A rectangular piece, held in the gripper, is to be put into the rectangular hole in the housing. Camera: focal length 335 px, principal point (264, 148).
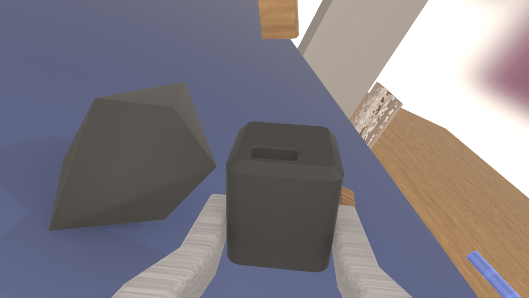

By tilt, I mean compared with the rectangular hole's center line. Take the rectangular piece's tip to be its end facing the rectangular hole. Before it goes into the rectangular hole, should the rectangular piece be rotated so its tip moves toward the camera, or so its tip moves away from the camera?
It should be rotated so its tip moves toward the camera.
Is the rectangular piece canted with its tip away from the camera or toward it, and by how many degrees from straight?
Tip away from the camera, 6.2°
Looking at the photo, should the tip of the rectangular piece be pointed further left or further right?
It should be pointed further left.
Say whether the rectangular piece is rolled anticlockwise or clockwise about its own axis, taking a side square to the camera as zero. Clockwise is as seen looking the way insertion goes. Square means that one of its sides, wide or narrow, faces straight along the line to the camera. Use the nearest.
clockwise
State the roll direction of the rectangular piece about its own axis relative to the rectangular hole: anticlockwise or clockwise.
clockwise
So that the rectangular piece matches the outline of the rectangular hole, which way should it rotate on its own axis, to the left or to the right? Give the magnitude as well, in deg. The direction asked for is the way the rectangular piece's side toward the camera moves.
right, 12.7°
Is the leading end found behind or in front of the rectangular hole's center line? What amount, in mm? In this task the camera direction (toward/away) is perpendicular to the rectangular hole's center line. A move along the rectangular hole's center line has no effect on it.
behind, 31 mm
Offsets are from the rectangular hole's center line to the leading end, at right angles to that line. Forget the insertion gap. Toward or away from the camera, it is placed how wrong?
Too far away from the camera
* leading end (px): (280, 36)
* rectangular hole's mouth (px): (274, 152)
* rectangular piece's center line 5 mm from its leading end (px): (279, 19)
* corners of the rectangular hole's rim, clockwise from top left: (251, 145), (298, 148), (298, 160), (248, 156)
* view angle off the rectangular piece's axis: 76.1°
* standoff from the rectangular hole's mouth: 24 mm
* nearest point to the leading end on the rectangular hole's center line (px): (280, 56)
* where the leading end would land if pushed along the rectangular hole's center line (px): (276, 110)
